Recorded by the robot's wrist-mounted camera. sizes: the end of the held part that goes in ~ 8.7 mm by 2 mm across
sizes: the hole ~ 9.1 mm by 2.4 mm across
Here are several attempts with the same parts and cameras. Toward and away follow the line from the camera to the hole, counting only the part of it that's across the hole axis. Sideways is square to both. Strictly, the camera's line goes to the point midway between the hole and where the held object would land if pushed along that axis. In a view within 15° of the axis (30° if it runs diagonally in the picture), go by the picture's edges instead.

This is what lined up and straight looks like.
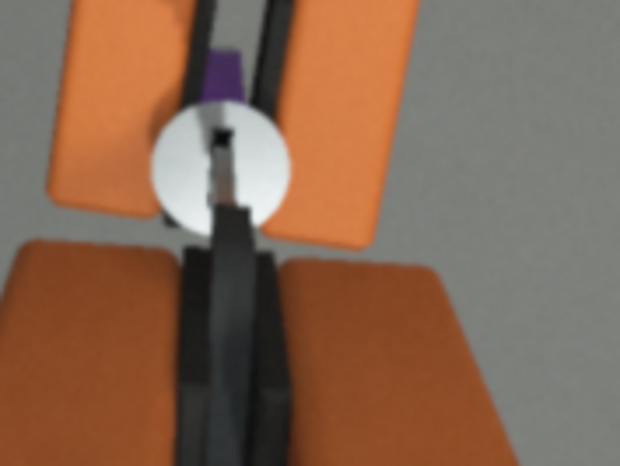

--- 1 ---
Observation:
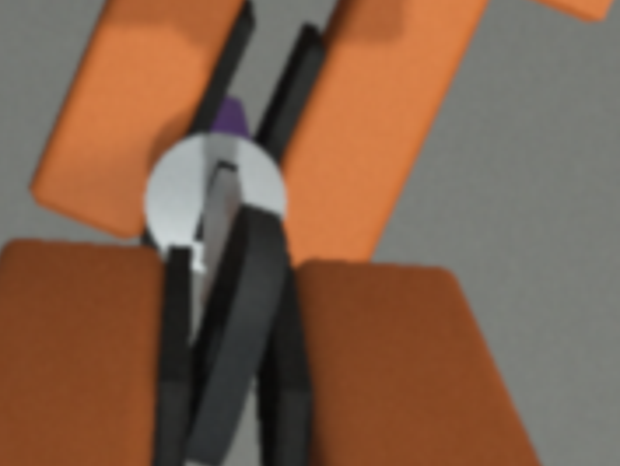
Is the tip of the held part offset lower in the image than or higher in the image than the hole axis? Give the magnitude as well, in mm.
0.0 mm
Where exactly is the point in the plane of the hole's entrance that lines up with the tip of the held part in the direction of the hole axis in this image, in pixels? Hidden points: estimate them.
[215, 203]
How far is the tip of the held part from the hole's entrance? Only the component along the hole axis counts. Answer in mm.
Unclear from nearly end-on: roughly 0 to 6 mm. A look from the side would settle it.

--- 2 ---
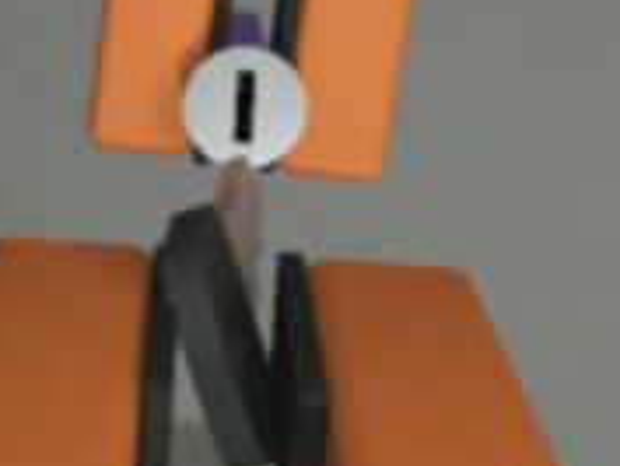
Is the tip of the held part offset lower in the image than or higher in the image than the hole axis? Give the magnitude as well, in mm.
2.8 mm lower
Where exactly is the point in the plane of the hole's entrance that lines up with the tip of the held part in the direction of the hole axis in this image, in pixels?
[243, 130]
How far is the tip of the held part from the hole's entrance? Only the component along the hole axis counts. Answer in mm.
Unclear from nearly end-on: roughly 12 to 32 mm. A look from the side would settle it.

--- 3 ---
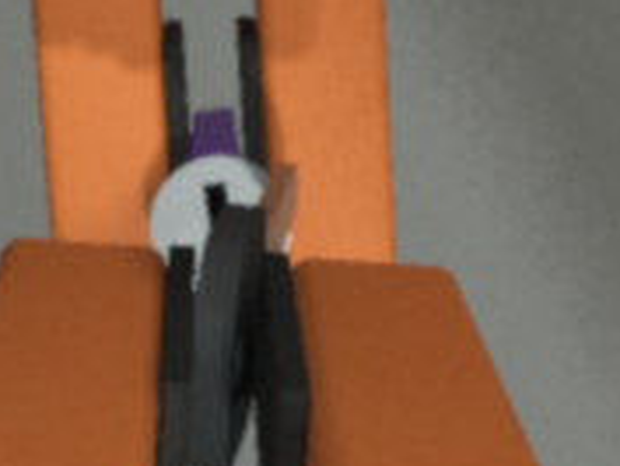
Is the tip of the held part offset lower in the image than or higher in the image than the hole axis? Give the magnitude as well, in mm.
3.2 mm higher
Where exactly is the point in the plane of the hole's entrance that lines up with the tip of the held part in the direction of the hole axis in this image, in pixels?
[288, 196]
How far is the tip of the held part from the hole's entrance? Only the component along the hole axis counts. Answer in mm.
Unclear from nearly end-on: roughly 0 to 6 mm. A look from the side would settle it.

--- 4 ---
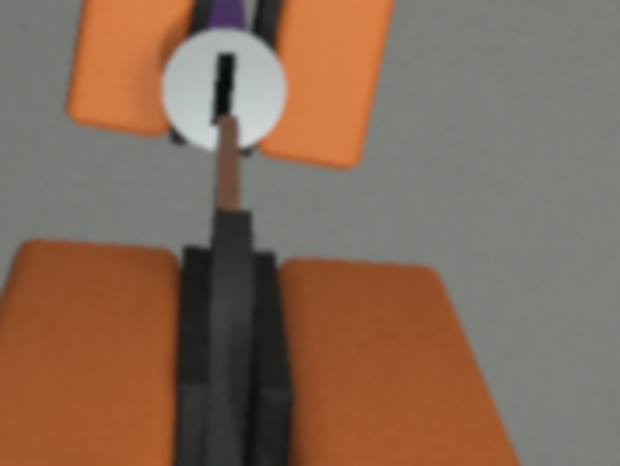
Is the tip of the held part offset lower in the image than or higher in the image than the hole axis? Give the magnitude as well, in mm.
0.0 mm
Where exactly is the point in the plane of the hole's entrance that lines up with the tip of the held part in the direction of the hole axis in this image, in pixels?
[223, 90]
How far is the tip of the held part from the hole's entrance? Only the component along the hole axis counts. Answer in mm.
Unclear from nearly end-on: roughly 11 to 31 mm. A look from the side would settle it.

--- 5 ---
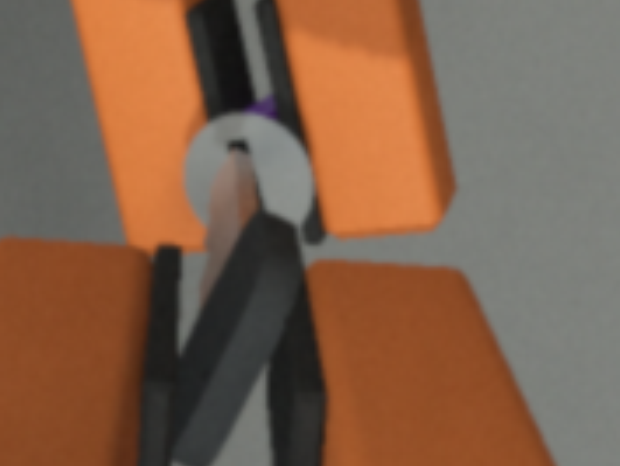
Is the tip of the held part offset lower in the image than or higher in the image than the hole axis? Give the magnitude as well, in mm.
1.4 mm higher
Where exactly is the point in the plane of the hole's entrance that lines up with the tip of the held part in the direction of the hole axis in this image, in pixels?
[242, 167]
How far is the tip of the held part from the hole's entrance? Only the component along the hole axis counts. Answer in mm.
6.2 mm

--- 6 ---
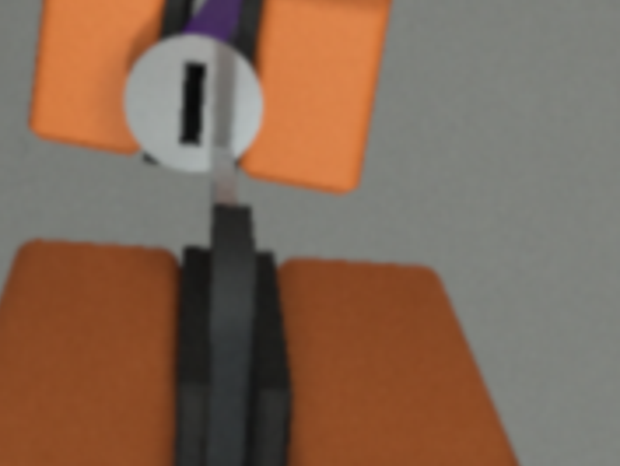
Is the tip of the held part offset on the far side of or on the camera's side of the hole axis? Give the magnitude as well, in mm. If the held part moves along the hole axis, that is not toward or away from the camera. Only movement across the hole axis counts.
5.5 mm to the far side
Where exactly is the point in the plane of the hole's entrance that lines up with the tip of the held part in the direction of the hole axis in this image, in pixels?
[223, 173]
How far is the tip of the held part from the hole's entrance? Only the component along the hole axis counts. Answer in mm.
2.8 mm

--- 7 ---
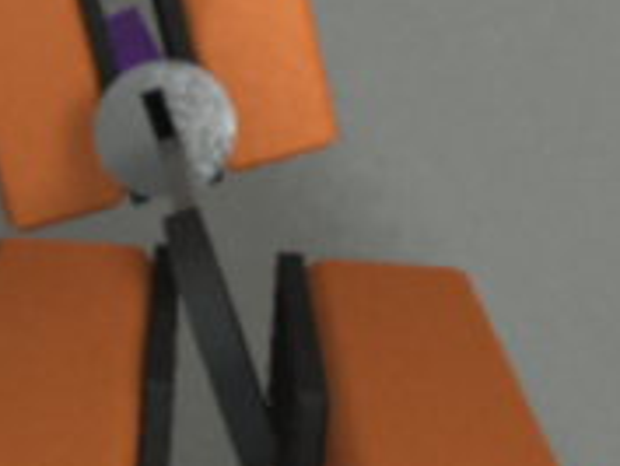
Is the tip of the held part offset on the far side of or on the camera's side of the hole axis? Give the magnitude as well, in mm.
4.5 mm to the far side
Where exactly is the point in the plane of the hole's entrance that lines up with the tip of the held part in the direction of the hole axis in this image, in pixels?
[178, 168]
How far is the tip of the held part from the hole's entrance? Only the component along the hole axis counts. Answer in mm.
0.2 mm
